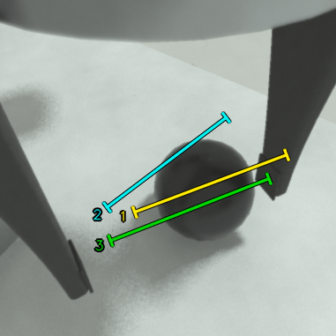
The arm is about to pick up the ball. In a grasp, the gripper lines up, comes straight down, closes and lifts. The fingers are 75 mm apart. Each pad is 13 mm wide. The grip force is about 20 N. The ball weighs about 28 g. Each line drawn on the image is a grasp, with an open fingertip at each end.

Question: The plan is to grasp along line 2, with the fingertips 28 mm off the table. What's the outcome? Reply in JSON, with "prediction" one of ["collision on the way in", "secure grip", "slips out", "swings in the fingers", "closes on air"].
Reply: {"prediction": "slips out"}
